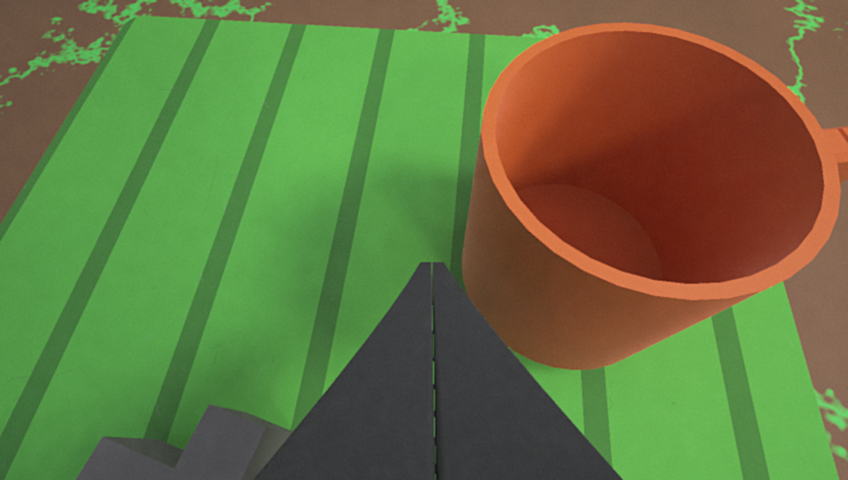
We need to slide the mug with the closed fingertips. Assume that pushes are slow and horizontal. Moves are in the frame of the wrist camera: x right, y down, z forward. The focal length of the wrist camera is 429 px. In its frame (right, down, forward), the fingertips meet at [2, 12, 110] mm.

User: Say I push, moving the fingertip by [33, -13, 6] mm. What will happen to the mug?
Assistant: It slides along with almost no turn.

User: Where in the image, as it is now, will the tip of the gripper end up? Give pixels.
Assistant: [555, 235]
